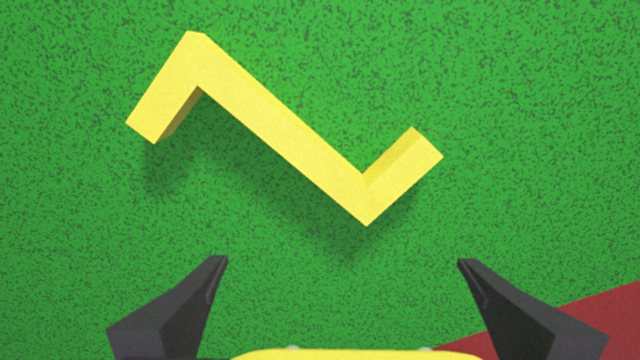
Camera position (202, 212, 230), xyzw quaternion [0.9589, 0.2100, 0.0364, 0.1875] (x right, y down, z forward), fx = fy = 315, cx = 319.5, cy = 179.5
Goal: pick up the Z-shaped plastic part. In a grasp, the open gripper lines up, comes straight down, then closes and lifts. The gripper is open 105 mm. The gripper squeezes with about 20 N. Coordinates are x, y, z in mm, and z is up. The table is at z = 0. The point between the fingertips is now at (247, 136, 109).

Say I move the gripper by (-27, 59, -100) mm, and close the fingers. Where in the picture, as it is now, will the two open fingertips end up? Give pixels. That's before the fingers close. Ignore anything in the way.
(259, 89) and (414, 90)

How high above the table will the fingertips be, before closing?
9 mm

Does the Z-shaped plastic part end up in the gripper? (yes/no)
no

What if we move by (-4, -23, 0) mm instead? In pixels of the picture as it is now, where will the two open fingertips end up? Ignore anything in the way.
(205, 290) and (423, 293)

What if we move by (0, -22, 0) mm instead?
(213, 293) and (430, 295)

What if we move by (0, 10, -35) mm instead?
(251, 206) and (441, 208)

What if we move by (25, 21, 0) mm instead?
(296, 243) and (530, 246)
